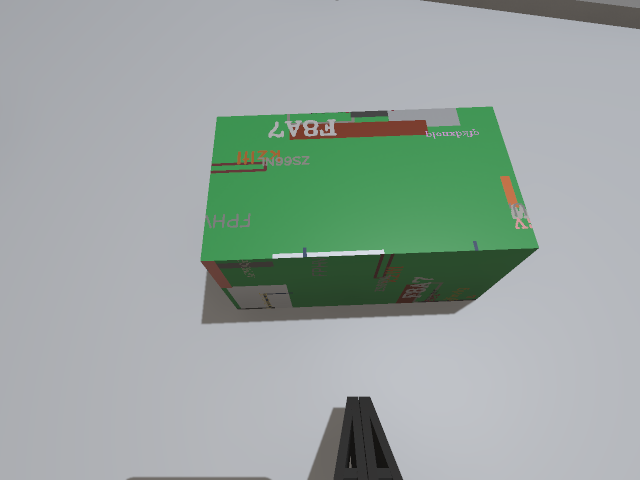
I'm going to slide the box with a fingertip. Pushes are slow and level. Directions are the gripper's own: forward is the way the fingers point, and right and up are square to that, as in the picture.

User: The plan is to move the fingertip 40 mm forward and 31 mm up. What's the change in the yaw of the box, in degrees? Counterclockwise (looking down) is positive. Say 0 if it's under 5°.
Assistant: 0

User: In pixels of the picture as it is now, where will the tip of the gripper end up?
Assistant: [352, 263]

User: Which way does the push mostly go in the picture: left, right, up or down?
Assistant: up

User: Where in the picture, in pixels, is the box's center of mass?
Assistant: [355, 215]
